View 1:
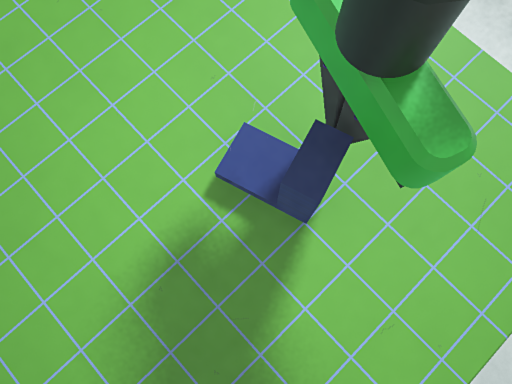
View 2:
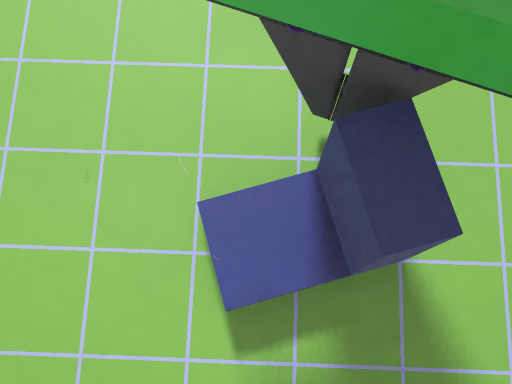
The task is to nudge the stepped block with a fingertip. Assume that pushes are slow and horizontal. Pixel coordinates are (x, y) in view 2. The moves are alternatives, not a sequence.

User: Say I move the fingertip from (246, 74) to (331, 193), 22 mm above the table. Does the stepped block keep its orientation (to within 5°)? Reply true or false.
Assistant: false

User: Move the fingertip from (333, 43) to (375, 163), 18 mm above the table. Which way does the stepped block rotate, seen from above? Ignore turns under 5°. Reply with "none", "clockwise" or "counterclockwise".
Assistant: clockwise
